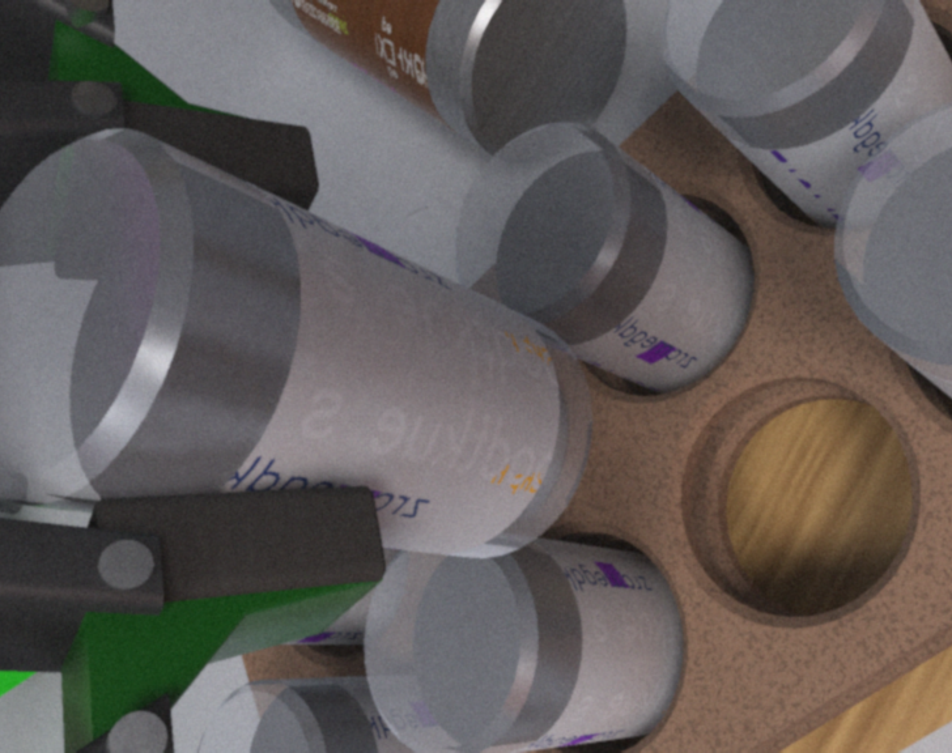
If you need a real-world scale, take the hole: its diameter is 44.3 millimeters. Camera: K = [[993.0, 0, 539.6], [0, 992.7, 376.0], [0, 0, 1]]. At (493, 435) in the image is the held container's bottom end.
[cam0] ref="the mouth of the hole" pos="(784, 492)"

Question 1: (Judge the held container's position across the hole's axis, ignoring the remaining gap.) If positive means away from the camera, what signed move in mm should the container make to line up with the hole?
-26 mm

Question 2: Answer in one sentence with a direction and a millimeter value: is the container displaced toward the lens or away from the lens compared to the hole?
It is displaced 26 mm away from the lens.

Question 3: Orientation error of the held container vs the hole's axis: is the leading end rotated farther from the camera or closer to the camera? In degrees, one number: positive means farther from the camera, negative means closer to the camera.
+2

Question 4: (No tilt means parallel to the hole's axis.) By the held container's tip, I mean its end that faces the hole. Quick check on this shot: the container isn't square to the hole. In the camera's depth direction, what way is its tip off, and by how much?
Away from the camera, 2°
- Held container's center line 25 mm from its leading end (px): (387, 404)
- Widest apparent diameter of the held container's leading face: 217 px
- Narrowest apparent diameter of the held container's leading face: 172 px
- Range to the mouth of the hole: 18.8 cm
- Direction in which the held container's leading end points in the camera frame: [0.54, 0.22, 0.81]
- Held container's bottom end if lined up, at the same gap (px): (641, 445)
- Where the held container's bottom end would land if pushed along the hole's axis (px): (657, 481)
